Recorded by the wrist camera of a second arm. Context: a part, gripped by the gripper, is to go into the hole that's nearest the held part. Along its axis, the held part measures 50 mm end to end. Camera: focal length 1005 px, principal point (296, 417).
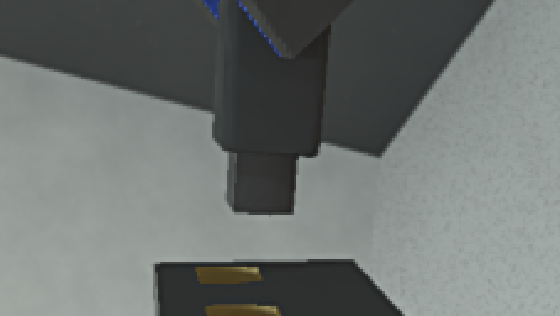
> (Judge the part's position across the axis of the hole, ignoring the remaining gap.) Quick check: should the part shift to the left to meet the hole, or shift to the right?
It should shift to the left.
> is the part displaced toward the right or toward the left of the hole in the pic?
toward the right
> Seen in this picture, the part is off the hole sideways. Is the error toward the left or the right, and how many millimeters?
Toward the right, 5.4 mm
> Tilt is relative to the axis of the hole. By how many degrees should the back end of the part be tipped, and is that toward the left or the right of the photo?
4°, toward the left.
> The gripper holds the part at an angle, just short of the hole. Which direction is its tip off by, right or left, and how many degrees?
Left, 4 degrees
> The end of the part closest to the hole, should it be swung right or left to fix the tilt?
It should be swung right.
